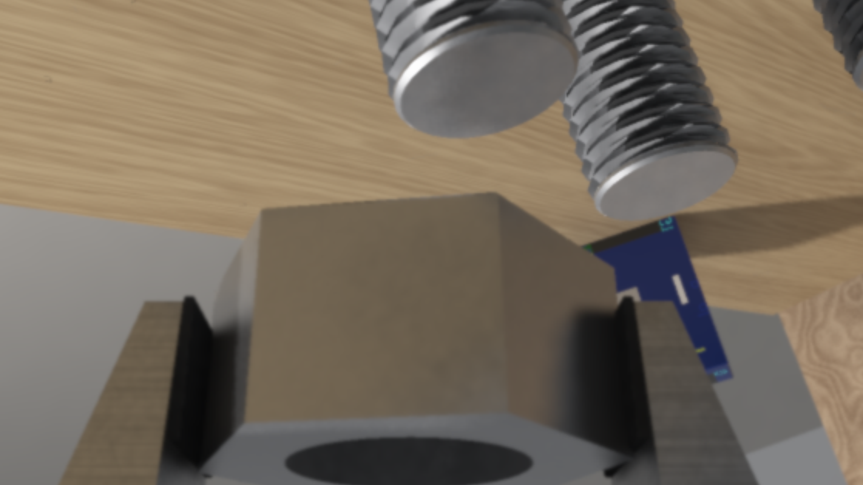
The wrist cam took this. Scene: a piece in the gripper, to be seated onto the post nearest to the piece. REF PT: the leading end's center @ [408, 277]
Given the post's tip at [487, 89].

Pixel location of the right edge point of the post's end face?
[574, 67]
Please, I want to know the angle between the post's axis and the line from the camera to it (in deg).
58
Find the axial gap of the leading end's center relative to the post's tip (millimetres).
22.4
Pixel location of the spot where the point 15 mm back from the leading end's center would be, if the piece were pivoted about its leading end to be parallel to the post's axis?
[437, 409]
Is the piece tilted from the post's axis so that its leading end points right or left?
Right
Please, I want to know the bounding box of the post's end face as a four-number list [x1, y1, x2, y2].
[400, 32, 574, 138]
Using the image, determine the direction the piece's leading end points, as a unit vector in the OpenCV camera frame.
[0.00, -0.89, 0.46]
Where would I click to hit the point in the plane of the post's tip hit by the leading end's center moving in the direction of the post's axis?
[372, 109]
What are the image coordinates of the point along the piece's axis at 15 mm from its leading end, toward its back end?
[408, 412]
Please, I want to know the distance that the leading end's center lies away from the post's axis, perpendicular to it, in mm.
14.3
